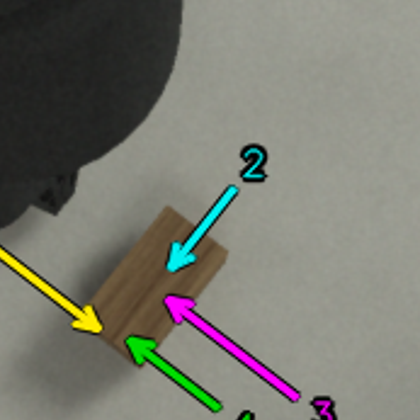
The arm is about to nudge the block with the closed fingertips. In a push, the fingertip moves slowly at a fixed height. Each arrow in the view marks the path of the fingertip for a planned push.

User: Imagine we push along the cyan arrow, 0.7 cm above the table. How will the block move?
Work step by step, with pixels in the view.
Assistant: The push goes from (232, 189) to (172, 266).
In the view, it goes mostly down.
The center of mass is at (153, 288).
The push's line passes through the center of mass.
Pushing down, through the center of mass, slides it with almost no turn.
Answer: It slides along with almost no turn.
